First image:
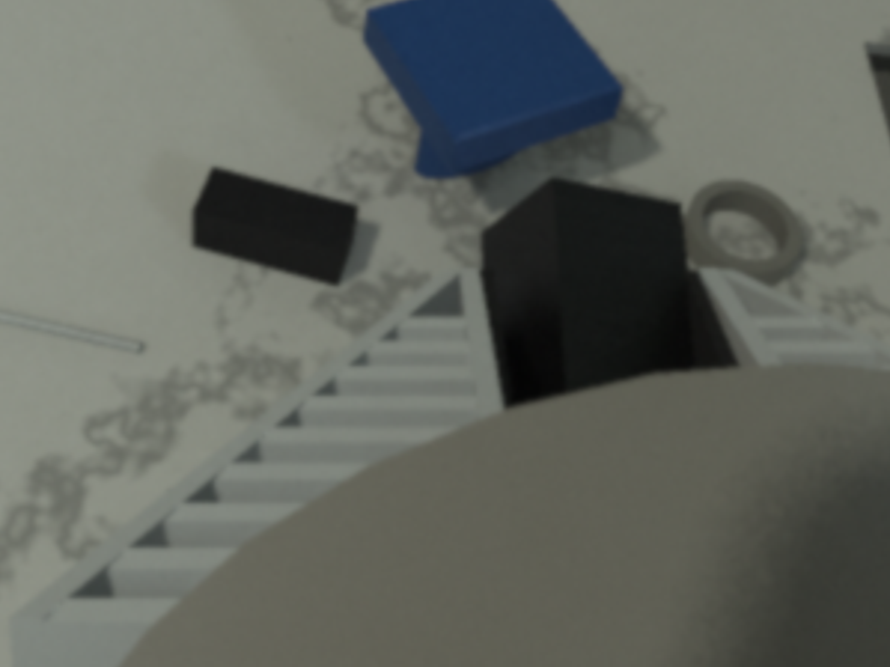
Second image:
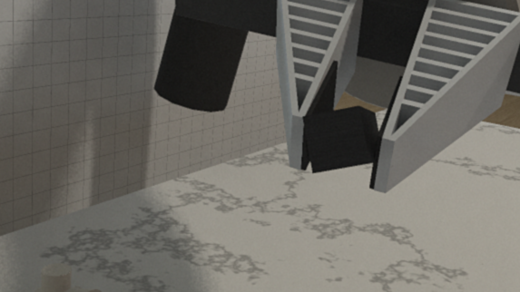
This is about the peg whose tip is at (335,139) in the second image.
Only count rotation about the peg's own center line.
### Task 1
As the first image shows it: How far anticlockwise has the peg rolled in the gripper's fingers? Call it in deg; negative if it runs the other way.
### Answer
-24.9
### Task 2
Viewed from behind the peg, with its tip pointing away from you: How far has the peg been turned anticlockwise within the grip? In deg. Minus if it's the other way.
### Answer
-24.9
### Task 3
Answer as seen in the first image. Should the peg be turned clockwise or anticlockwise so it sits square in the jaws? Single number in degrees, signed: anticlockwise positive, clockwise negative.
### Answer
24.9
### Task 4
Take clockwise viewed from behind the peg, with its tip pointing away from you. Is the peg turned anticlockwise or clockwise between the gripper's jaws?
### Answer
clockwise
